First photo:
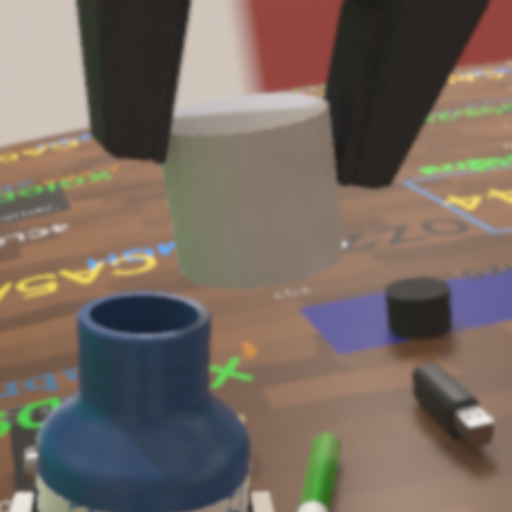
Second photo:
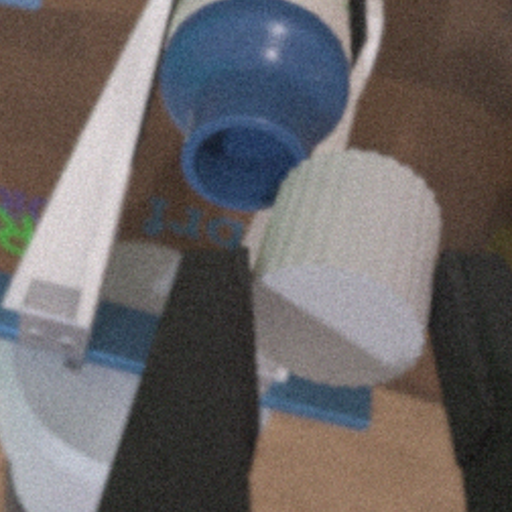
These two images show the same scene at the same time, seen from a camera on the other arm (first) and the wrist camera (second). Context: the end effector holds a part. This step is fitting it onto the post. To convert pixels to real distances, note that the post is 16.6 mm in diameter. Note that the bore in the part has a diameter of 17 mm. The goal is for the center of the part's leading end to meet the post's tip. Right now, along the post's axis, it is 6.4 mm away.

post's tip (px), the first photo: (144, 313)
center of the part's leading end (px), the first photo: (261, 257)
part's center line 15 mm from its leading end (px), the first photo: (245, 141)
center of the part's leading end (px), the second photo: (358, 215)
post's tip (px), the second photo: (244, 167)
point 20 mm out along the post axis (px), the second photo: (228, 286)
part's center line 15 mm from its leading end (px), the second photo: (336, 305)
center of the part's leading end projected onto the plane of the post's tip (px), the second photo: (357, 180)
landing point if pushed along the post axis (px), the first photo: (258, 305)
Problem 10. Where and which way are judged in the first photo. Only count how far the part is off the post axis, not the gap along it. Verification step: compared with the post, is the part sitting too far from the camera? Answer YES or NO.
YES
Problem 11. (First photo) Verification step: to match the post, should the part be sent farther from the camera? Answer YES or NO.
NO
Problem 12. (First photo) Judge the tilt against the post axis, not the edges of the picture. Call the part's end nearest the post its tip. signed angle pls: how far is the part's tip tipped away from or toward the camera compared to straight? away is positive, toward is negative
+2.4°
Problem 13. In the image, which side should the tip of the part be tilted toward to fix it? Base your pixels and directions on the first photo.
Left
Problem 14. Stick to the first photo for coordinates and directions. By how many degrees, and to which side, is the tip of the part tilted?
9.6° to the right
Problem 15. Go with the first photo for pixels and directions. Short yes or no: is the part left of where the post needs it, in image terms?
No
